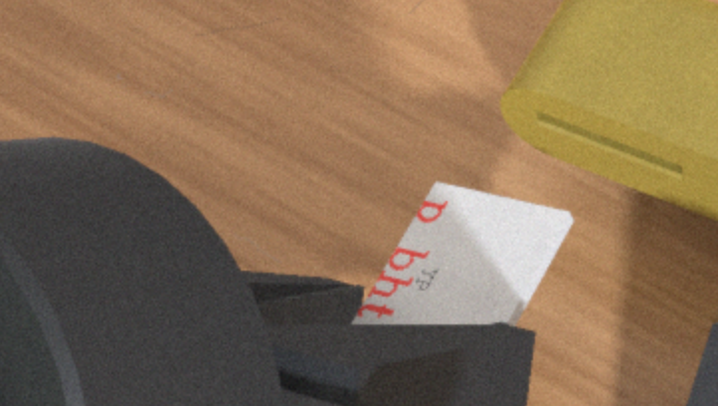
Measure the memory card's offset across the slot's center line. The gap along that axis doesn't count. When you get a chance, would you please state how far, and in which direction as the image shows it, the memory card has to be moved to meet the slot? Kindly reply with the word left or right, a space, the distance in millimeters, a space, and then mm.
right 9 mm
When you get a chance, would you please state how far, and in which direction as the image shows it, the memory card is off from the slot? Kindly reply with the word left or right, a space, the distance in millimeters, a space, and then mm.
left 9 mm
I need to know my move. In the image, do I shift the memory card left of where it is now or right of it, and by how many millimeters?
Right of it, 9 mm
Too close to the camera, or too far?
Too far.
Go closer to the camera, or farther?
Closer.
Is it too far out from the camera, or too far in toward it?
Too far out from the camera, 4 mm.
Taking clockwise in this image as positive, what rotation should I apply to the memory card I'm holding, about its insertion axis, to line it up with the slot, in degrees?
+15°
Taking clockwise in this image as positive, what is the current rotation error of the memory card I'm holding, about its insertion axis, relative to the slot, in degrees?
-15°
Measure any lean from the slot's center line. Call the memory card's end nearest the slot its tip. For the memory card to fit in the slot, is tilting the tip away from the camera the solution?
Yes
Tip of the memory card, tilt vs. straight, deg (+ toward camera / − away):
2°
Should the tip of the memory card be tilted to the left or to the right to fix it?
The tip should be tilted to the right.
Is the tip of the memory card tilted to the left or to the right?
The tip is tilted to the left.
